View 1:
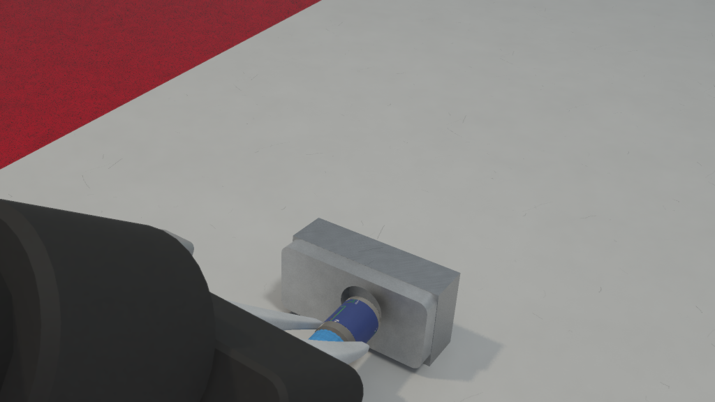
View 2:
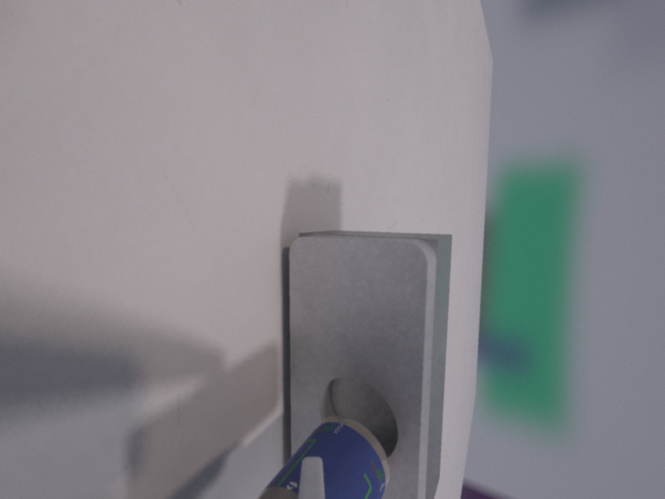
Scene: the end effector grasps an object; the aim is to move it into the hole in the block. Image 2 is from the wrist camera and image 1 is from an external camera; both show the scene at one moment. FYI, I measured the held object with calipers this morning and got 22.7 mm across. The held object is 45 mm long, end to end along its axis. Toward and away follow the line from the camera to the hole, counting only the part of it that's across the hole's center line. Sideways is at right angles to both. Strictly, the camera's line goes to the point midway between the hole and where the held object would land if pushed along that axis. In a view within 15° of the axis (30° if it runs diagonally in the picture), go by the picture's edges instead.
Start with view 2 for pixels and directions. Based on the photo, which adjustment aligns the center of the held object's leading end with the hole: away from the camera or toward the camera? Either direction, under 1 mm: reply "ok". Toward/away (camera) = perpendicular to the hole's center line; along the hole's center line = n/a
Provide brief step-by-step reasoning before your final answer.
View 2: leading end at (353, 450), hole at (355, 419)
View 1: leading end at (364, 313), hole at (360, 307)
Let g be the gap along the axis, d the offset away from view 2's camera, and s the offset to the right in view 2
s ≈ 4.2 mm
In view 2 it looks 6.2 mm out along the axis: 0.68 g + 0.73 d - 0.02 s = 6.2
In view 1 it looks 3.4 mm across the axis (down is positive): 1.0 d - 0.08 s = 3.4
Solving: g = 5.2 mm, d = 3.7 mm
Answer: Toward

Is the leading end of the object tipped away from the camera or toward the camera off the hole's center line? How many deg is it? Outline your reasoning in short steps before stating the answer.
If it were straight, the object would be seen about 46° from end-on
It's seen about 48° from end-on
Its back end leans 48 - 46 = 2° away from the camera, so its leading end points toward the camera
Answer: Toward, 2°
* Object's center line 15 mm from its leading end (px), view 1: (349, 328)
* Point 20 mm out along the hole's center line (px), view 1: (339, 326)
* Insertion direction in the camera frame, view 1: [0.54, -0.39, 0.74]
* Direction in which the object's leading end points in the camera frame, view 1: [0.51, -0.40, 0.76]
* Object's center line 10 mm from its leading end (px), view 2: (335, 478)
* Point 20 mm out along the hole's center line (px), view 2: (319, 468)
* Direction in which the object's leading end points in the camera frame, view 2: [0.50, -0.13, 0.85]
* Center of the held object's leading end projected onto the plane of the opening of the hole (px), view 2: (361, 438)
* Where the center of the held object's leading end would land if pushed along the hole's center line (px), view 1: (369, 308)

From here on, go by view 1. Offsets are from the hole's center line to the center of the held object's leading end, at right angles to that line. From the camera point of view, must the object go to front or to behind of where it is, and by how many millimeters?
To behind, 4.4 mm

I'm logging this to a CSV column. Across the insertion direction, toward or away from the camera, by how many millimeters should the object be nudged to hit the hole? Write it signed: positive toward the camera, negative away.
-4.4

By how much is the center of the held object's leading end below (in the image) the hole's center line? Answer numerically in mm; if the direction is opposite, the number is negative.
3.4

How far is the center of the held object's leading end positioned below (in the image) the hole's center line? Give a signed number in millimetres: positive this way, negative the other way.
3.4
